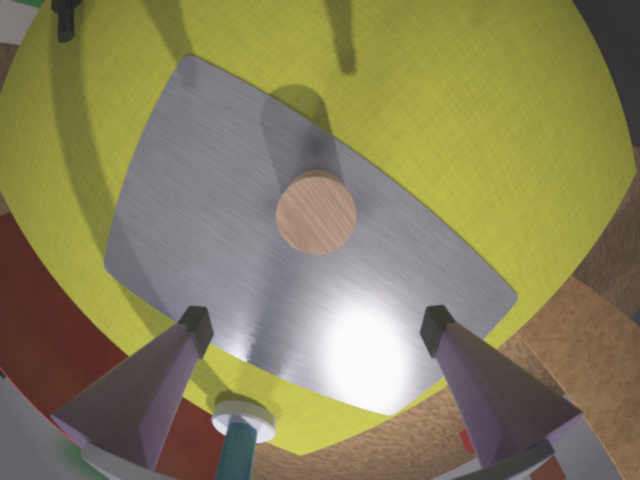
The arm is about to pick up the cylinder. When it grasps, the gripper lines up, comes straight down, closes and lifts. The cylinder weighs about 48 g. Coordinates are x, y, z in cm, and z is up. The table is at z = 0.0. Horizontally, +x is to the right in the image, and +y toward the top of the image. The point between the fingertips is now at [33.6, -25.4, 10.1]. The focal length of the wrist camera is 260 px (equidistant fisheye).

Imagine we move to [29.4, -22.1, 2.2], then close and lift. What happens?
A finger hits the cylinder on the way in.

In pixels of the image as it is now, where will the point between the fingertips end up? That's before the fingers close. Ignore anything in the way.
[255, 210]

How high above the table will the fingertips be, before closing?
2.2 cm

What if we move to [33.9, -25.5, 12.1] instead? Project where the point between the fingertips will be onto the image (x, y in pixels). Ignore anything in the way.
[324, 359]

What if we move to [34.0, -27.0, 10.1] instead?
[325, 351]
